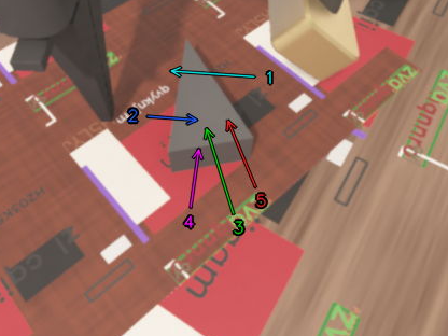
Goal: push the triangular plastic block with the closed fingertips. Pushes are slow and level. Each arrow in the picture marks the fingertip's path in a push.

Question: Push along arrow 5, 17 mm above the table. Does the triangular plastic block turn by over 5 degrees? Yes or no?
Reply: Yes
